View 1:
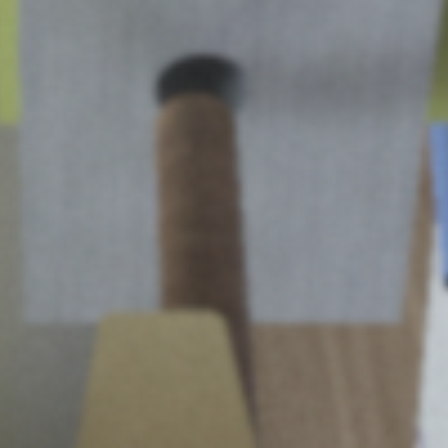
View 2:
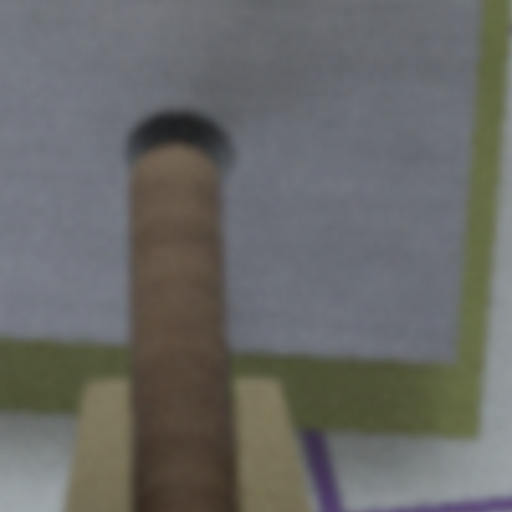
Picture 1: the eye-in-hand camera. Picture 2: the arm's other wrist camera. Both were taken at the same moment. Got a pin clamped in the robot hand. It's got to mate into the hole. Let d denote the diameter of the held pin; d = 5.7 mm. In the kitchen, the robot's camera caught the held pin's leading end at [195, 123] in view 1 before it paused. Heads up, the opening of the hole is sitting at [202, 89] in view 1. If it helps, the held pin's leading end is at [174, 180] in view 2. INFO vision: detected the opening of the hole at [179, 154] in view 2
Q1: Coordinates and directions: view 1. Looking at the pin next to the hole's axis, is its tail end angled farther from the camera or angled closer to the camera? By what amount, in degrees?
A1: 6 degrees closer
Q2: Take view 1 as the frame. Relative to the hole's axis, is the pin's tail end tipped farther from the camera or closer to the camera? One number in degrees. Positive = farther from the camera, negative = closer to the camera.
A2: -6
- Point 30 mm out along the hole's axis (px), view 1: [217, 423]
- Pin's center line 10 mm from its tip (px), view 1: [200, 216]
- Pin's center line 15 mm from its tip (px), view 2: [179, 343]
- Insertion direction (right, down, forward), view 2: [0.11, -0.65, 0.75]
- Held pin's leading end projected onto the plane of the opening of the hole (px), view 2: [179, 146]
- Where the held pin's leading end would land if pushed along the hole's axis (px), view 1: [194, 90]
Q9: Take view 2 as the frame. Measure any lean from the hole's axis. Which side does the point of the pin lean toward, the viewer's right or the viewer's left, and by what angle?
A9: The viewer's left, 6°
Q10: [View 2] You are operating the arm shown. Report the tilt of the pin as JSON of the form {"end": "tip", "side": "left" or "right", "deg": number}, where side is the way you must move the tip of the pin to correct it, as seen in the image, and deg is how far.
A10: {"end": "tip", "side": "right", "deg": 6}
